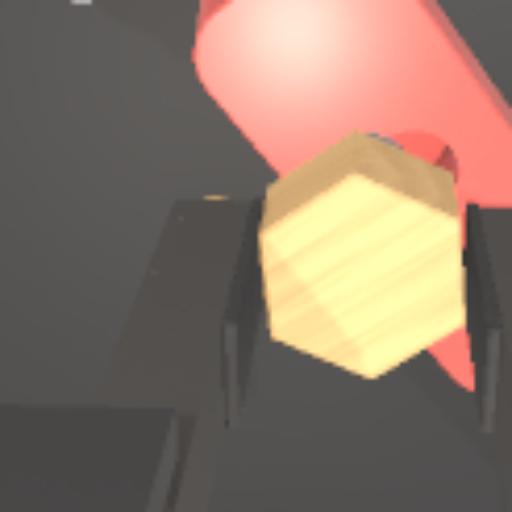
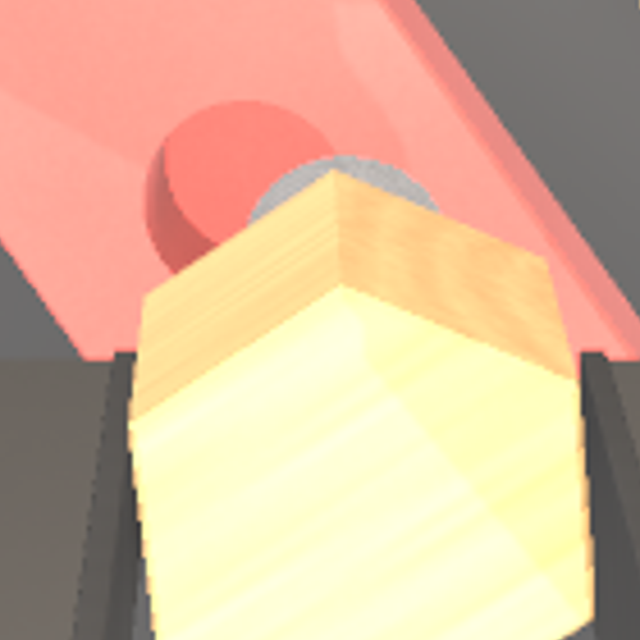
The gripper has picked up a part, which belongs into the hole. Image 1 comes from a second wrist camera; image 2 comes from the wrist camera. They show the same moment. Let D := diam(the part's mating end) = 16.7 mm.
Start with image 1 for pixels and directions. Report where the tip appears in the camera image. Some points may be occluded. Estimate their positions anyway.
[365, 173]

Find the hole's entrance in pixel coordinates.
[411, 174]

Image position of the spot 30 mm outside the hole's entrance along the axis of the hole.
[430, 269]

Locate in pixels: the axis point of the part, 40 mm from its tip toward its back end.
[363, 274]

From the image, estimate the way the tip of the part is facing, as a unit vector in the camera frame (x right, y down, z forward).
[0.01, -0.40, 0.92]

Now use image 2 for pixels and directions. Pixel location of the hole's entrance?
[246, 203]

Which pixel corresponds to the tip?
[345, 242]

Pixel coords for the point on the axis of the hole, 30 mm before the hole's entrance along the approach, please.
[206, 315]

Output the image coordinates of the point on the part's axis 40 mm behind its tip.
[364, 507]

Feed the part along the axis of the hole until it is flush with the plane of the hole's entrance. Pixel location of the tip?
[347, 231]

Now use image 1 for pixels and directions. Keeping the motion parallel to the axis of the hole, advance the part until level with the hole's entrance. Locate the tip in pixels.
[364, 164]

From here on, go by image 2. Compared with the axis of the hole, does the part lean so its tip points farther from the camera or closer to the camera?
Closer

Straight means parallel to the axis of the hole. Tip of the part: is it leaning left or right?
Left.

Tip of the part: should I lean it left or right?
Right.
